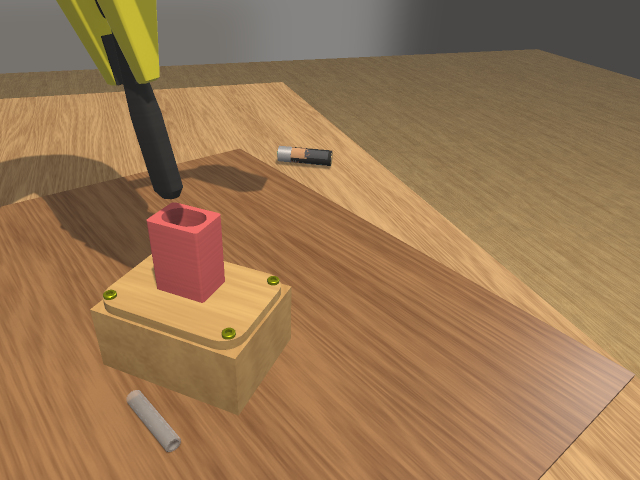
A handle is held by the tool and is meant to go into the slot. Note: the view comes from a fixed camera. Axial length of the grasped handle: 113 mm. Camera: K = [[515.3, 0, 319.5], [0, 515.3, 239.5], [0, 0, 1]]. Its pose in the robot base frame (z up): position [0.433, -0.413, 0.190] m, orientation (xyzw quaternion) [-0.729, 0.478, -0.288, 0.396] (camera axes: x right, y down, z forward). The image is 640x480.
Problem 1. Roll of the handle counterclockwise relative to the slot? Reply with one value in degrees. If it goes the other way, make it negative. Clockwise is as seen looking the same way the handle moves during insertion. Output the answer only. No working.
-7
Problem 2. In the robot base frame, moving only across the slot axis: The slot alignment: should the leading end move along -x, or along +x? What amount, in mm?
0.3 mm -x
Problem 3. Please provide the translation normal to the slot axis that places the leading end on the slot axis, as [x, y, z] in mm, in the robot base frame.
[-0.3, -6.0, 0.0]
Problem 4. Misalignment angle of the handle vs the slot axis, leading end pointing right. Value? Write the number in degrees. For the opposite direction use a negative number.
9
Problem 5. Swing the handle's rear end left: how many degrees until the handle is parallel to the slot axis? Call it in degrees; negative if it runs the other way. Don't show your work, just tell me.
-9
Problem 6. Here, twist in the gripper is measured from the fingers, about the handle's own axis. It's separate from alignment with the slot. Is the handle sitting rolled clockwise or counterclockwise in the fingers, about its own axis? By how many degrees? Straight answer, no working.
2° counterclockwise
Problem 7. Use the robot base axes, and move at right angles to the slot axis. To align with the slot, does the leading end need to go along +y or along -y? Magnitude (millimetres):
6.0 mm -y
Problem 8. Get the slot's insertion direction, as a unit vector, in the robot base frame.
[0.00, 0.00, -1.00]
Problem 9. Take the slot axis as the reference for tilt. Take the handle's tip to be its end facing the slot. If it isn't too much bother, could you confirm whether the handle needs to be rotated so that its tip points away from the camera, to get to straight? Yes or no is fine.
Yes
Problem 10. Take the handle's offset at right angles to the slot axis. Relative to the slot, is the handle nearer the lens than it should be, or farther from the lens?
Farther
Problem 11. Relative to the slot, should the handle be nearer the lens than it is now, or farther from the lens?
Nearer
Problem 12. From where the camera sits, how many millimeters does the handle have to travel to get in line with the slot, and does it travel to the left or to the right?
4.5 mm, to the right
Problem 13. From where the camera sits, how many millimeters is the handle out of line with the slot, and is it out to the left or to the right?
4.5 mm, to the left
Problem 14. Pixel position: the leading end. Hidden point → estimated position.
[171, 196]
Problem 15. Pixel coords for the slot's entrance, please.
[184, 217]
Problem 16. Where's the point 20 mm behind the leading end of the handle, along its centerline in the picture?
[157, 153]
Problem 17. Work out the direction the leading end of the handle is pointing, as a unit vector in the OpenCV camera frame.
[0.16, 0.88, 0.44]
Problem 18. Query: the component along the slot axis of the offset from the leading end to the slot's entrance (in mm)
8.6
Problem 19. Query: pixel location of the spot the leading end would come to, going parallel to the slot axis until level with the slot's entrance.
[173, 213]
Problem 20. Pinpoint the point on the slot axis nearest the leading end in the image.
[182, 199]
